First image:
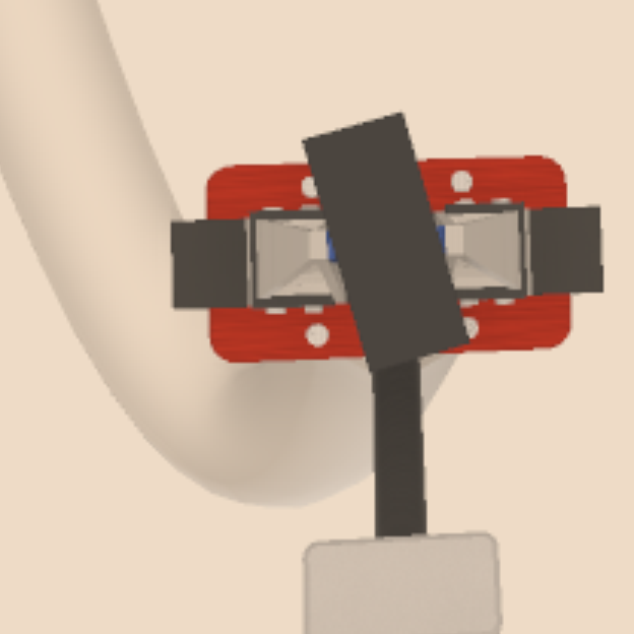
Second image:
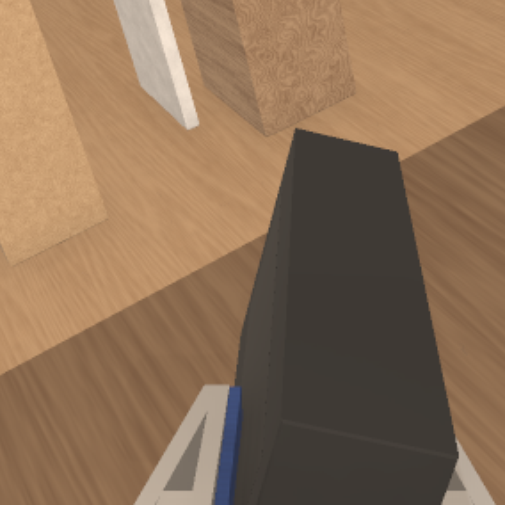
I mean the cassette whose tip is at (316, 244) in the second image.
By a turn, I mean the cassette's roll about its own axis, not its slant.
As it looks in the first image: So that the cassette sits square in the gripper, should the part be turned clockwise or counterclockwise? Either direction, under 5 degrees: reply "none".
clockwise

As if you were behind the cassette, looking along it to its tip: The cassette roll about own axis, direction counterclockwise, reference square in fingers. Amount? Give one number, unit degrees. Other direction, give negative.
-14
